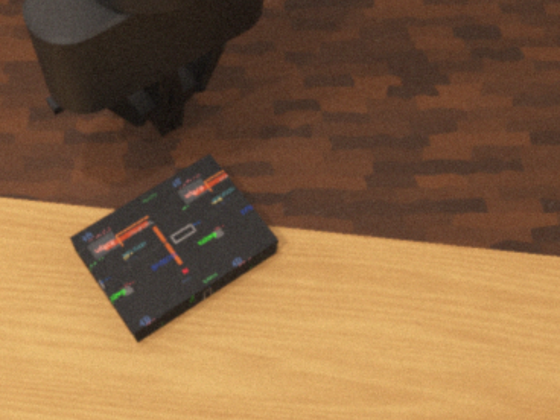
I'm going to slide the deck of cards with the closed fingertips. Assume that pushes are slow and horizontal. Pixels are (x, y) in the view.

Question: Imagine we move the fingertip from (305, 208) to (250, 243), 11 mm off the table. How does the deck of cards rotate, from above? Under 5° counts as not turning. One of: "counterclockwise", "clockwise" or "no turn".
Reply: clockwise
